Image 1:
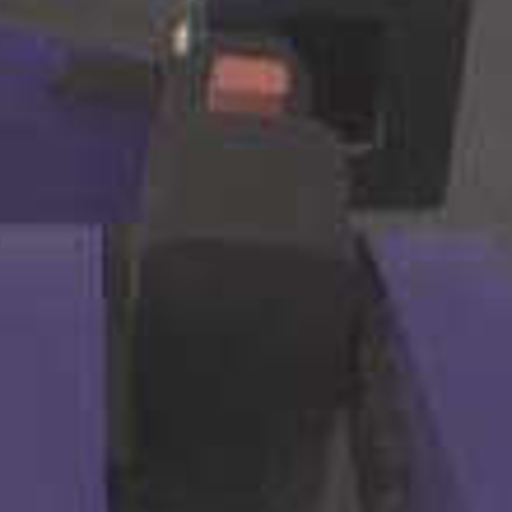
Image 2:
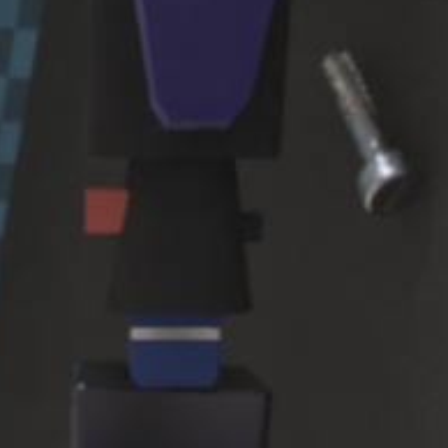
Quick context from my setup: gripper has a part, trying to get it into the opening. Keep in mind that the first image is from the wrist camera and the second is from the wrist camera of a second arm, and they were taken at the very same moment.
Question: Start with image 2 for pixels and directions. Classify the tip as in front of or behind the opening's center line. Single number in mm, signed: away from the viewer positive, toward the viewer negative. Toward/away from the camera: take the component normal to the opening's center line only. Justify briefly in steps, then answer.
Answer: Image 2: tip at [173, 381], opening at [167, 374]
Image 1: tip at [234, 87], opening at [329, 85]
Let g be the gap along the axis, d the offset away from image 2's camera, and s the offset to the right in image 2
s ≈ 0.7 mm
In image 2 it looks -0.7 mm out along the axis: 0.99 g + 0.15 d = -0.7
In image 1 it looks -6.5 mm across the axis (right is positive): 0.95 d - 0.31 s = -6.5
Solving: g = 0.3 mm, d = -6.6 mm
Final answer: -6.6

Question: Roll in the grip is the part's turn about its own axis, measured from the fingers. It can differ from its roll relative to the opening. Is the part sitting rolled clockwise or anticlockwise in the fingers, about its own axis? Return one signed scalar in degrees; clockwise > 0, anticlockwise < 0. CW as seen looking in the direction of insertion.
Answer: 3

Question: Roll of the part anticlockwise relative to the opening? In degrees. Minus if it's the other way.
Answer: -3
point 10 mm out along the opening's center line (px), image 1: [341, 156]
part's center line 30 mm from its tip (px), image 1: [234, 320]
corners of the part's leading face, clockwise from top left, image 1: [198, 33], [281, 40], [268, 140], [188, 133]
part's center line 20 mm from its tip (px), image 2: [181, 180]
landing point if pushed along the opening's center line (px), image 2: [173, 384]
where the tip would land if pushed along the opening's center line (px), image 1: [233, 85]

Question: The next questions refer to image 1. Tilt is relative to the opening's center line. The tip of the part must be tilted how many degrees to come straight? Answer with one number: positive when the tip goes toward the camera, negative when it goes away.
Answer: +2°

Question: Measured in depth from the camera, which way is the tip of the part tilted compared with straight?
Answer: Away from the camera
